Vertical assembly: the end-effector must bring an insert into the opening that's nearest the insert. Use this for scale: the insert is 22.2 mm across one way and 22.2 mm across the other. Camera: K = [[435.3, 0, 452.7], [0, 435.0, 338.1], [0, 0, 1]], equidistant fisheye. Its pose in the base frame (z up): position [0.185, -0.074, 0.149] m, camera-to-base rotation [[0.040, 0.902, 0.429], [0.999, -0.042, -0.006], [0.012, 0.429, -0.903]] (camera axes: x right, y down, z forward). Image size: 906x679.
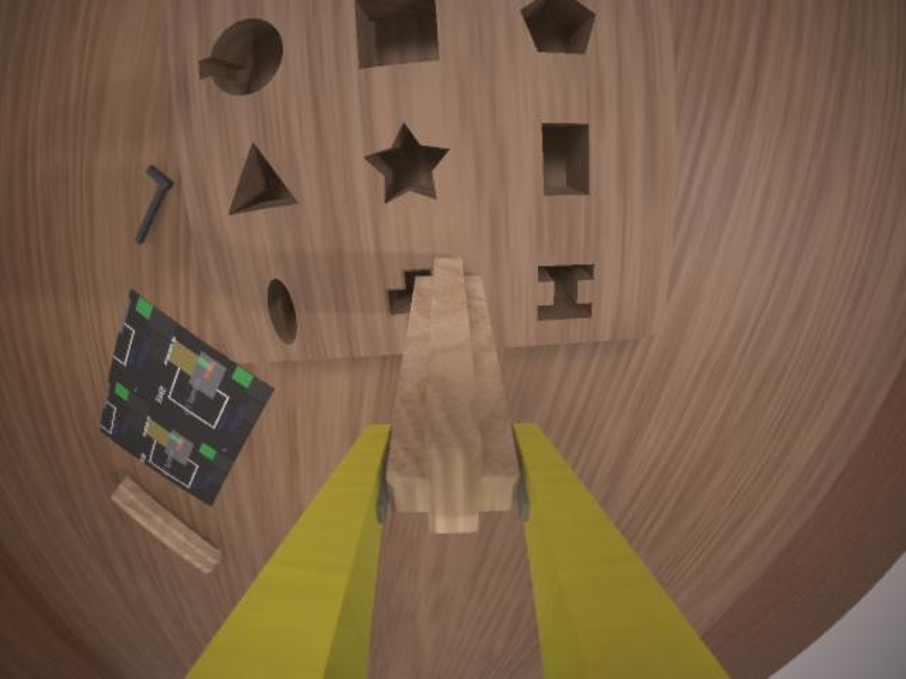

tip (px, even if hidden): (448, 287)
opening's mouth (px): (419, 301)
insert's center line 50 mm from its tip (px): (450, 365)
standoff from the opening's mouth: 2 mm
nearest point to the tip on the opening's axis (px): (419, 303)
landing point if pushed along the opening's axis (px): (448, 285)

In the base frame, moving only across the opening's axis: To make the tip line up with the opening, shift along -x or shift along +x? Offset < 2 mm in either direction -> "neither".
+x

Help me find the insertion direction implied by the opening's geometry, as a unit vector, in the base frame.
[0.00, 0.00, -1.00]

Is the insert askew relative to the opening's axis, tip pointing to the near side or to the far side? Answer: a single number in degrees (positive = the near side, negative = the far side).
4

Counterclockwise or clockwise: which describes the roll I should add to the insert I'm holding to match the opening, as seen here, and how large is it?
Counterclockwise, 3°.

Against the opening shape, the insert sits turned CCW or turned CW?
CW

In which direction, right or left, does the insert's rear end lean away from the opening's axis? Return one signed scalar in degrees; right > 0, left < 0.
1

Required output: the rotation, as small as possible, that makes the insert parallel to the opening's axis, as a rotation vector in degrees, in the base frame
[0, -4, 0]

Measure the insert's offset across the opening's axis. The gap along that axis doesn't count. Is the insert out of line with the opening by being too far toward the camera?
Yes

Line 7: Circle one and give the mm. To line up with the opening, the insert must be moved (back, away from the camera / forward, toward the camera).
Back, away from the camera, 7 mm

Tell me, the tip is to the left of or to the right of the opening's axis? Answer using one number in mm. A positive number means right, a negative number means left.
10
